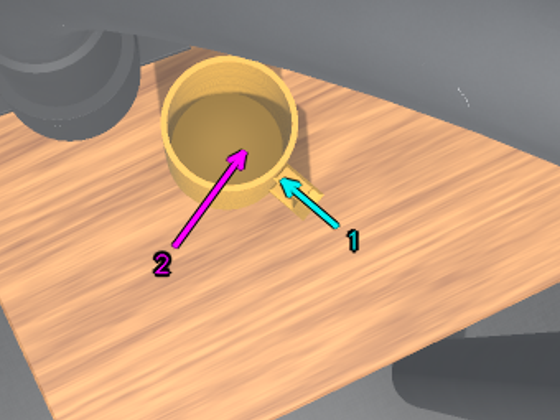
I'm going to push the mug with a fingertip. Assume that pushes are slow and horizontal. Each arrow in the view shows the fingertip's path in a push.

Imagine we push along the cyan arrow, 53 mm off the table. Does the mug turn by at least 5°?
No.
